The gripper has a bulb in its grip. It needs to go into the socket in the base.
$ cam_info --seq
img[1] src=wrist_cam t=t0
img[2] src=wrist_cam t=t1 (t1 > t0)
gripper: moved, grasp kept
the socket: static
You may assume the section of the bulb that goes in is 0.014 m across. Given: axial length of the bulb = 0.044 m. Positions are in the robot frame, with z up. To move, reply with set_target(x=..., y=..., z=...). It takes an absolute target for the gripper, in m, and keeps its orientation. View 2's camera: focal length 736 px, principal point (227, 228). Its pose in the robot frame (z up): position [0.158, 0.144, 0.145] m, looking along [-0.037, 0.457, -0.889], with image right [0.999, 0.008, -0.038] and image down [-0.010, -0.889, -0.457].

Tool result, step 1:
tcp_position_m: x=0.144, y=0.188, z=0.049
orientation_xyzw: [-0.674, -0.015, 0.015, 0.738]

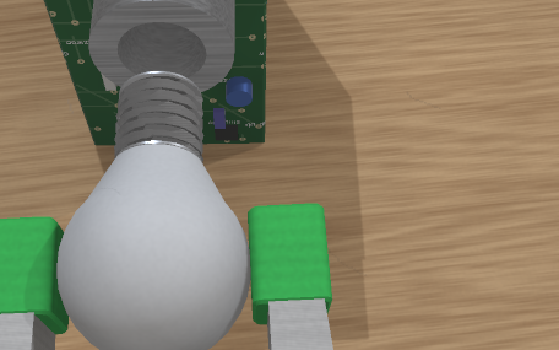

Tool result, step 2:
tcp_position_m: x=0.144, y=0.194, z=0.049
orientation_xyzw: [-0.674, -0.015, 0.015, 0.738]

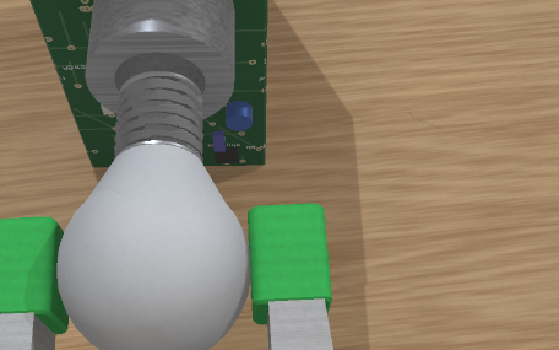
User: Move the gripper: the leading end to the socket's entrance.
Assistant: set_target(x=0.144, y=0.196, z=0.050)
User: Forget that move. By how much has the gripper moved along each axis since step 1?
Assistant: x=0.000, y=0.006, z=0.000
